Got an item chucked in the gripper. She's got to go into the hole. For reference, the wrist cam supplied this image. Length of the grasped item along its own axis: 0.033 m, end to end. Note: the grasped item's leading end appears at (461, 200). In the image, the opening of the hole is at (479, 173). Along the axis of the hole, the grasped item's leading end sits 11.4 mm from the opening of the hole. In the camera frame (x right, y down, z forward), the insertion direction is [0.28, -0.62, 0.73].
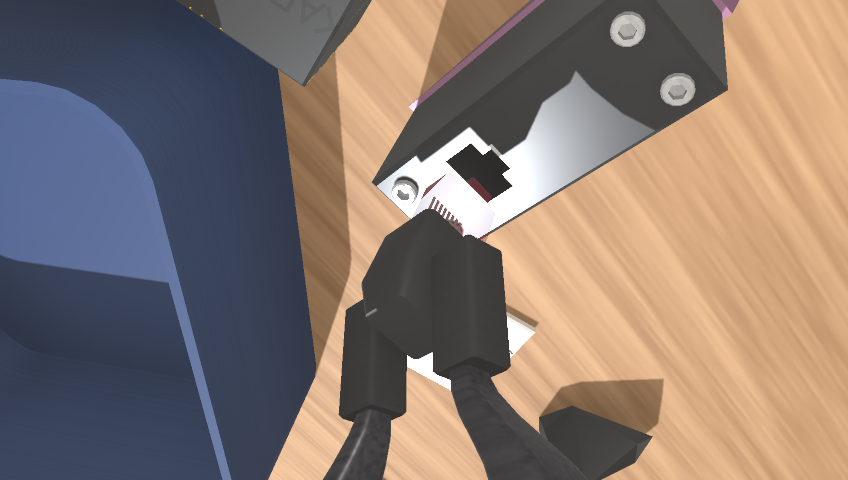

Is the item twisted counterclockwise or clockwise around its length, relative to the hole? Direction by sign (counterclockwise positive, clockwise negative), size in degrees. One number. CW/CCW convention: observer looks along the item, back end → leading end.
0.0
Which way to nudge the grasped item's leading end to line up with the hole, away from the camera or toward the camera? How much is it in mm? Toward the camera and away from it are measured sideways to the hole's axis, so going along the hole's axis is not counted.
away, 1.3 mm
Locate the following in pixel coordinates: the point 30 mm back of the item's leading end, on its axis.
(413, 316)
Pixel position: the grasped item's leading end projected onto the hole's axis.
(465, 208)
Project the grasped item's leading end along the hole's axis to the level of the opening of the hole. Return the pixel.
(475, 166)
